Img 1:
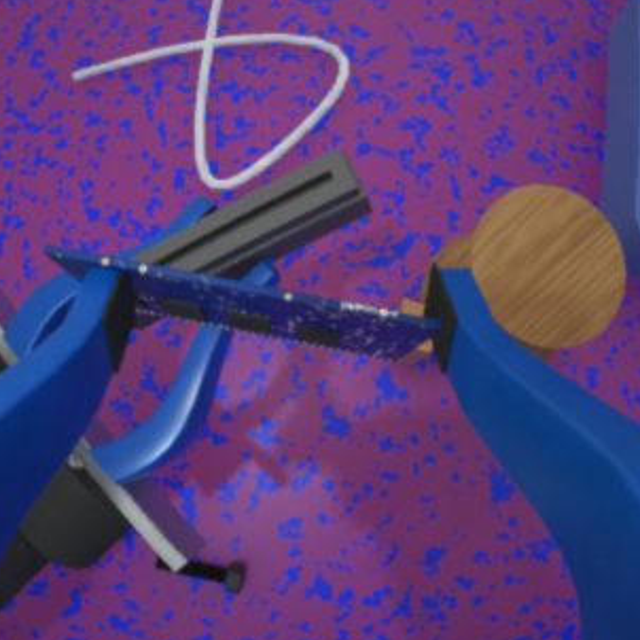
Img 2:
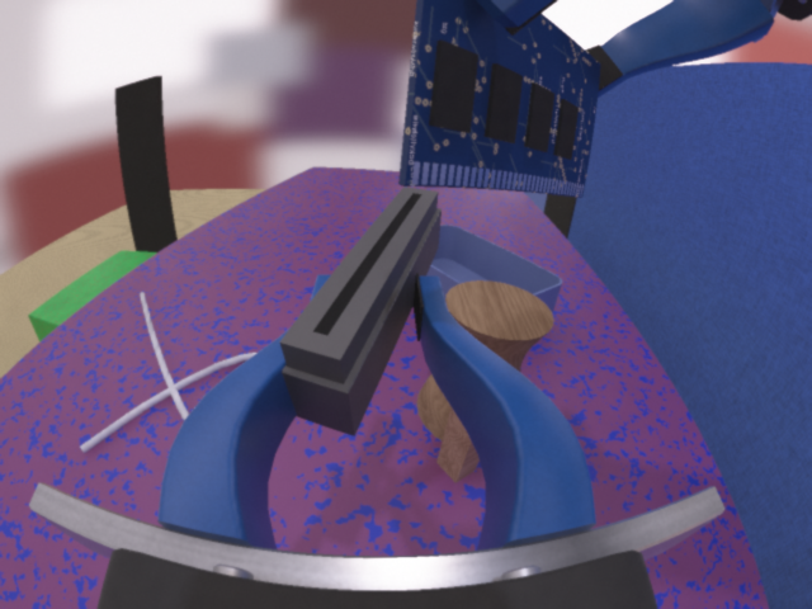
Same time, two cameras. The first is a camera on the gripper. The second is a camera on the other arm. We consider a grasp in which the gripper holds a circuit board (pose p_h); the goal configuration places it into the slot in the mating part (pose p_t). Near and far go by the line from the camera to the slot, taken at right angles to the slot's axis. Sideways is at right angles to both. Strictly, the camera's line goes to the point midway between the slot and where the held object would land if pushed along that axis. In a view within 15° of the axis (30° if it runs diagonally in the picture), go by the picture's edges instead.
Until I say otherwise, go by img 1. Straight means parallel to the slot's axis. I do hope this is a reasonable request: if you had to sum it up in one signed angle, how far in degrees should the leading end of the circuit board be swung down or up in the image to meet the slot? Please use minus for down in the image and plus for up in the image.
+11.6°

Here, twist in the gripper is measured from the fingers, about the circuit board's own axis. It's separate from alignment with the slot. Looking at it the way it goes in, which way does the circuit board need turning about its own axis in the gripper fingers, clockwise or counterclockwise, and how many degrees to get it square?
11.2° counterclockwise

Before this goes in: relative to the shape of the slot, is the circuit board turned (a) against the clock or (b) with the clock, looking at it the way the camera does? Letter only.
b

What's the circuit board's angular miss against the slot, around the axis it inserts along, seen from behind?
35.1 degrees clockwise

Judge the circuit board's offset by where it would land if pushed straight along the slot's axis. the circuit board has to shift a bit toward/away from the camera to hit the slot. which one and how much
away, 26.4 mm

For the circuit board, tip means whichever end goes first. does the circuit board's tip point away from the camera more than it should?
yes

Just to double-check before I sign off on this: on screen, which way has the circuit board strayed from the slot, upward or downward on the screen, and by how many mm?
Downward, 18.3 mm

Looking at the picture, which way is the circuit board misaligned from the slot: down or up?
Down

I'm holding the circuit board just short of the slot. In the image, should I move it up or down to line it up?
up
